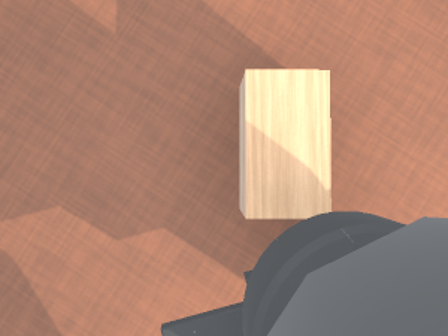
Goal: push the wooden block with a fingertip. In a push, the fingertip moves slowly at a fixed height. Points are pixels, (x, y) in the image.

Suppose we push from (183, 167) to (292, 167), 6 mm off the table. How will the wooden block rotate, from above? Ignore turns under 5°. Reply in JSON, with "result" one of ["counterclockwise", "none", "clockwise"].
{"result": "counterclockwise"}
